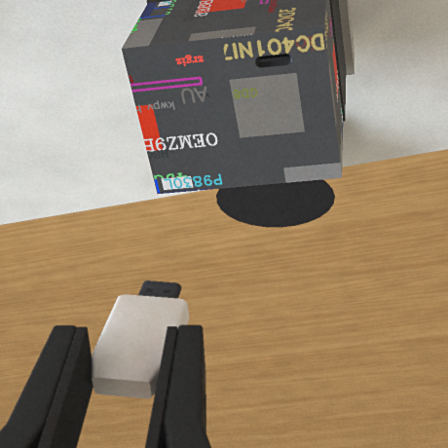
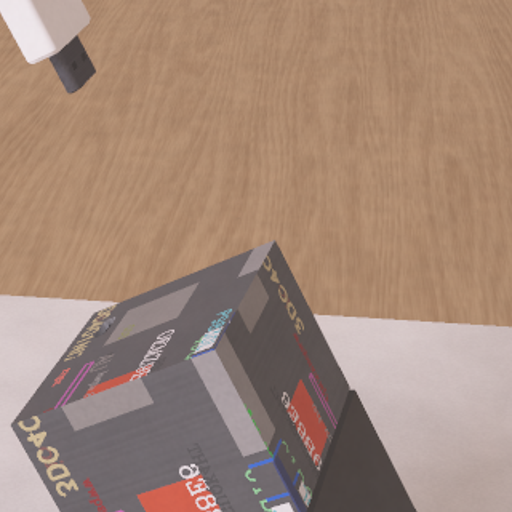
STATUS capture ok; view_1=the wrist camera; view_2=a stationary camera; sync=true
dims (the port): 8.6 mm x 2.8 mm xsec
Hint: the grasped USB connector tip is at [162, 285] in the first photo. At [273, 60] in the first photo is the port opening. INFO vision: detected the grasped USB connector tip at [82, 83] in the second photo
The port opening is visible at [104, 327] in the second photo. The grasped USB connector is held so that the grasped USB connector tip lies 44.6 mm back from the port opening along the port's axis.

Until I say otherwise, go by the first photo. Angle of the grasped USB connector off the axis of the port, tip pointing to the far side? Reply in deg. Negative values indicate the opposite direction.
-3

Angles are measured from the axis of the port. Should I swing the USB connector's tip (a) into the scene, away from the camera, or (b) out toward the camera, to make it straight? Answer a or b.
a

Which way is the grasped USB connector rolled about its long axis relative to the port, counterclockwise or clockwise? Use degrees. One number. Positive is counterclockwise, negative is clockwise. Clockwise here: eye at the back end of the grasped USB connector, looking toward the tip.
-7

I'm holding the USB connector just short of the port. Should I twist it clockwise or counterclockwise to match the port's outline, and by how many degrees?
Counterclockwise, 7 degrees.
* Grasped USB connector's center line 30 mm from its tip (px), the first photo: [122, 387]
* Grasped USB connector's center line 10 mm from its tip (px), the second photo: [51, 25]
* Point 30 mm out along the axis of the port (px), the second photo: [27, 186]
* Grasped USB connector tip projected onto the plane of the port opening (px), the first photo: [194, 179]

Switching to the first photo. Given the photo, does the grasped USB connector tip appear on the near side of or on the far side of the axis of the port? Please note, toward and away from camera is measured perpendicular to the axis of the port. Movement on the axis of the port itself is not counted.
Far side
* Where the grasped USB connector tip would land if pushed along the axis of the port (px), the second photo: [212, 329]
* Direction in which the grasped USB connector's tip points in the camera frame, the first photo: [0.13, -0.56, 0.81]
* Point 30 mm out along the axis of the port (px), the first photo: [262, 117]

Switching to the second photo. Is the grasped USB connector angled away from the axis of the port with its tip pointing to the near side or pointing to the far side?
Far side
